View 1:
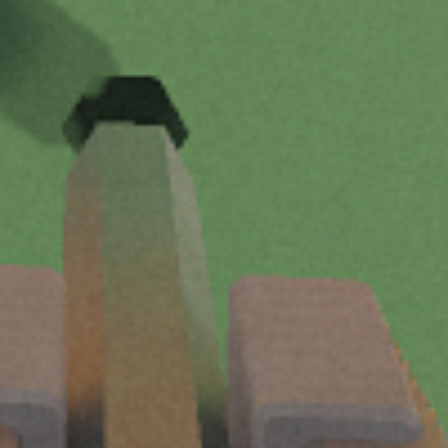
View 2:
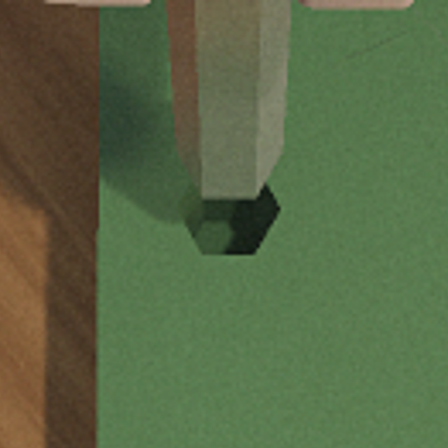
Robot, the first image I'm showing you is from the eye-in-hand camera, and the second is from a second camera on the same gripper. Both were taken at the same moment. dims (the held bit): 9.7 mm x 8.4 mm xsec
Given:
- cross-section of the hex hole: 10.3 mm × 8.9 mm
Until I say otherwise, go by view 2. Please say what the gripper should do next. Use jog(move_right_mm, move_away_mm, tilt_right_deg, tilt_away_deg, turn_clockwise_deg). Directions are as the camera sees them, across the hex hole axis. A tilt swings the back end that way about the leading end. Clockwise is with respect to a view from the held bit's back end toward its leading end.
jog(0.0, 0.0, 1, 0, 0)
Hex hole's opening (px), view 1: (125, 131)
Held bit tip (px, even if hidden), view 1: (129, 176)
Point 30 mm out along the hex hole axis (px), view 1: (140, 294)
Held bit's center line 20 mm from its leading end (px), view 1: (136, 292)
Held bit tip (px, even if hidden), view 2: (229, 154)
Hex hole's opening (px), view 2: (228, 208)
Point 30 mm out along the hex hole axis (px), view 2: (231, 8)
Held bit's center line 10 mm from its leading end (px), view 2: (229, 89)
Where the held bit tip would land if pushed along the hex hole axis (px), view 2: (228, 209)
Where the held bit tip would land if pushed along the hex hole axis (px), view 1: (125, 131)
